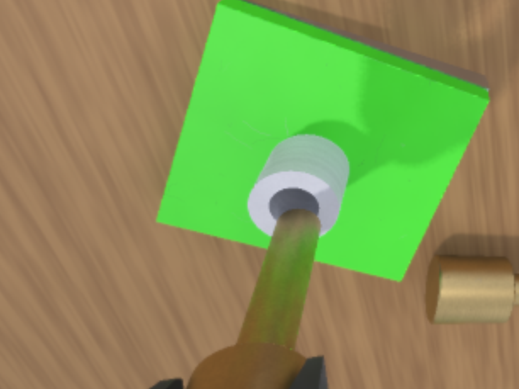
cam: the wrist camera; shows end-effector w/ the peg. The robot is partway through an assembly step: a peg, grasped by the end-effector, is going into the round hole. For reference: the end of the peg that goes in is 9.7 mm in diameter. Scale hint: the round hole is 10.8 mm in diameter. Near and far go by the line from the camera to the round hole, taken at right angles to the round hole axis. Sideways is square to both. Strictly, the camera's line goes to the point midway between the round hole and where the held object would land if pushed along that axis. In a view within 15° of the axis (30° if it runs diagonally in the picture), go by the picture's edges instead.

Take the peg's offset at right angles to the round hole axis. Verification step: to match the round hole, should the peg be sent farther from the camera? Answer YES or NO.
NO
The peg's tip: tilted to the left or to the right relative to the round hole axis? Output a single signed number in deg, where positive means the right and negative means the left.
-2.6
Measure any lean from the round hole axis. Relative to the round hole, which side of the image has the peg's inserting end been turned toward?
Left
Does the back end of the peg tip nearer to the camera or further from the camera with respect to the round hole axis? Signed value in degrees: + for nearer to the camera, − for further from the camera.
1.5
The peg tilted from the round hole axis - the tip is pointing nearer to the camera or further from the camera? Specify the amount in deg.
further, 1.5°
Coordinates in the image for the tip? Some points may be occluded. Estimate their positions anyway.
(298,226)
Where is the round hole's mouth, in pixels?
(294,207)
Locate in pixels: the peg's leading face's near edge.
(304,209)
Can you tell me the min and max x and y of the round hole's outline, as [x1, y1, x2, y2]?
[268, 187, 319, 226]
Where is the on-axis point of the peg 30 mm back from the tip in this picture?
(268,337)
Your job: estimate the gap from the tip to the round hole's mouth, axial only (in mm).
0.7 mm
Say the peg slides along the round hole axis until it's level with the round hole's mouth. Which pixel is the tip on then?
(299,224)
